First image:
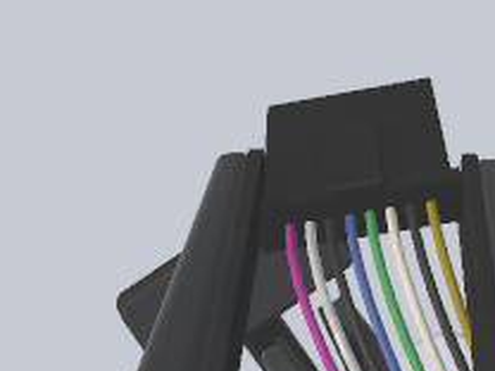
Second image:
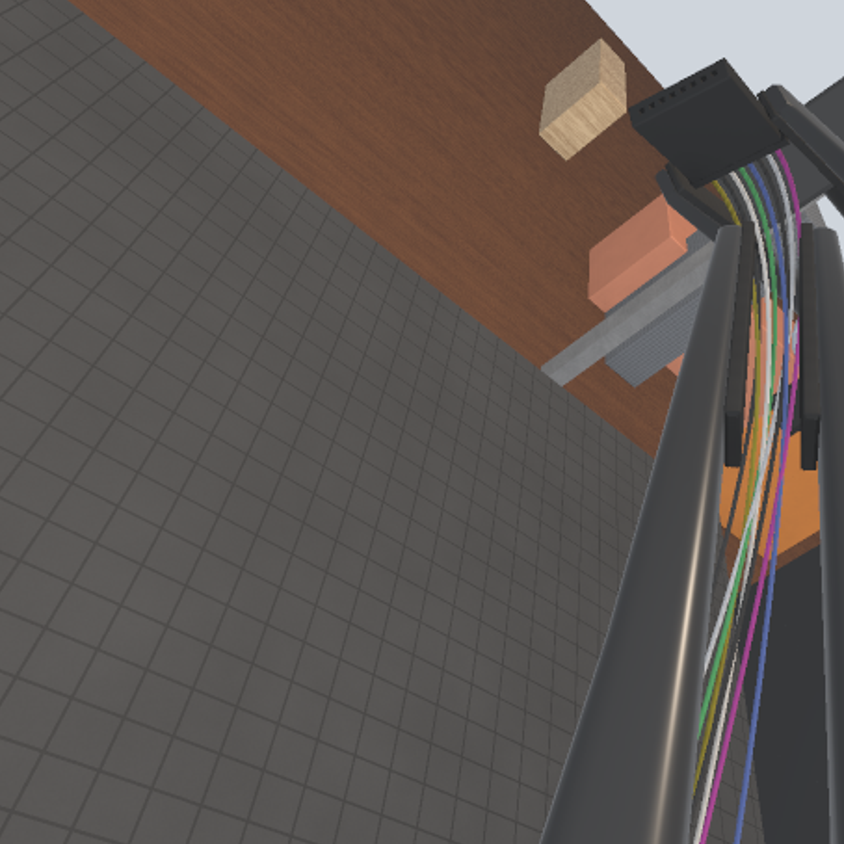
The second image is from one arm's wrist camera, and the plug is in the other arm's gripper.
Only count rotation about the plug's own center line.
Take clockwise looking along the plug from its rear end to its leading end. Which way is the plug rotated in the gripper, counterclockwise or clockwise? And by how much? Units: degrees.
Counterclockwise, 11.1 deg
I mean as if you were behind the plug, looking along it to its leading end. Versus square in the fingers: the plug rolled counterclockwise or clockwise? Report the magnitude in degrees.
Counterclockwise, 11.1 deg
